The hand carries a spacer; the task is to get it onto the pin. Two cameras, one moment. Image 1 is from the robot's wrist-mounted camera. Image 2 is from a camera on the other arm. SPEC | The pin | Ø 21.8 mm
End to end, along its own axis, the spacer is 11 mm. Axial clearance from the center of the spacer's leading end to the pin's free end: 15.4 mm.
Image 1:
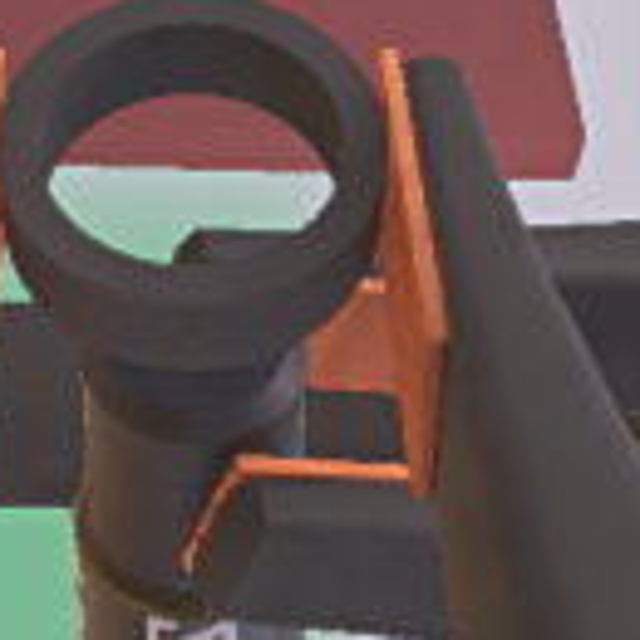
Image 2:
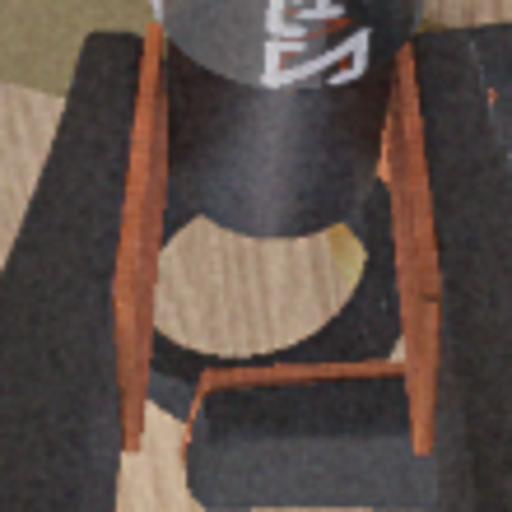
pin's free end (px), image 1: (194, 339)
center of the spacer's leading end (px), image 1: (191, 207)
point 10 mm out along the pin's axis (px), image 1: (194, 266)
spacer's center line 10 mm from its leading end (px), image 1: (190, 141)
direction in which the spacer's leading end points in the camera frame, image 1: [0.01, 0.66, 0.75]
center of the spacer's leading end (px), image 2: (245, 246)
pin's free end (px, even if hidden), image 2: (272, 162)
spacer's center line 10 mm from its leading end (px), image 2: (257, 293)
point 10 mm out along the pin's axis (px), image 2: (267, 218)
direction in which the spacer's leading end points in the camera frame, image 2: [-0.12, -0.66, -0.74]
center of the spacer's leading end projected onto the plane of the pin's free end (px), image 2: (251, 161)
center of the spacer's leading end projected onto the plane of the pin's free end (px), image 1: (190, 322)

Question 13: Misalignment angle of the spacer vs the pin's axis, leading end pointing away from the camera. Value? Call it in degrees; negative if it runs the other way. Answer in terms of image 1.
10

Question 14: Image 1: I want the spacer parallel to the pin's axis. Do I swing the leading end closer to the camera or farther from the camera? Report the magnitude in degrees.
10° closer

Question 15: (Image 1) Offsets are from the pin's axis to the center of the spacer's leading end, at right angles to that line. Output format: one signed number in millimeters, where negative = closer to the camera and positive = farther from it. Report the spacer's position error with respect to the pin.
2.2

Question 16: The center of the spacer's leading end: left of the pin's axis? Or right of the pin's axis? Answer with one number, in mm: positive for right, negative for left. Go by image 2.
-2.2
